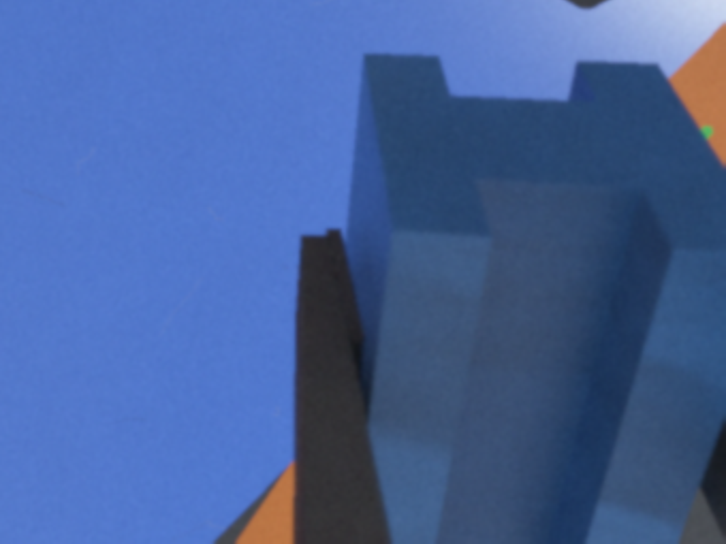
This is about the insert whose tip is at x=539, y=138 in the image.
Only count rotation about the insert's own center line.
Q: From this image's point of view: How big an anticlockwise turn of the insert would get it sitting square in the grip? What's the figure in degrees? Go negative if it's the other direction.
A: +4

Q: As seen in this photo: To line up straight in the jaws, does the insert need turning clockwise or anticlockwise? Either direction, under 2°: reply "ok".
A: Anticlockwise
